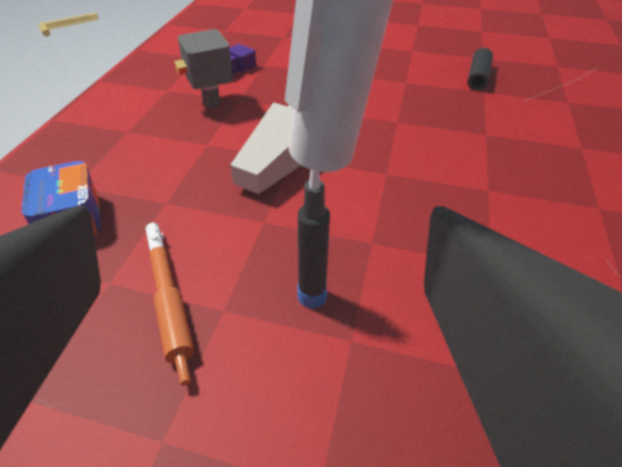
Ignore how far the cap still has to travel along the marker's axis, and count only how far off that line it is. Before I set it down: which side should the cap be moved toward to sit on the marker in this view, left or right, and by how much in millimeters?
Left, 1 millimeter
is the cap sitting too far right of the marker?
yes
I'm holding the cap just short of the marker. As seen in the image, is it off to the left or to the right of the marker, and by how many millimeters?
To the right, 1 mm
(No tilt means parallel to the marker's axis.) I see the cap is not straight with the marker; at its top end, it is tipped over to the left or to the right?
It is tipped to the right.
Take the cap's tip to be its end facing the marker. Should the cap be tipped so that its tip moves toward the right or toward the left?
Its tip should move toward the right.
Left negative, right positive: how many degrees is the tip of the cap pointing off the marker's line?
-7°
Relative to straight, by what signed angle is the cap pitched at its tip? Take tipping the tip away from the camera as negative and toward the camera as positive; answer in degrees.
-3°
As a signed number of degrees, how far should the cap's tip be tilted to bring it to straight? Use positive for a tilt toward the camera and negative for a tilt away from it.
+3°
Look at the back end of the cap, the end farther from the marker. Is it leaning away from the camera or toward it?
Toward it
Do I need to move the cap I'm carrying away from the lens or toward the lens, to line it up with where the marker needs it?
I need to move it away from the lens.
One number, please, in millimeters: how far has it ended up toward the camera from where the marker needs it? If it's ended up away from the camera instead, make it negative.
+53 mm
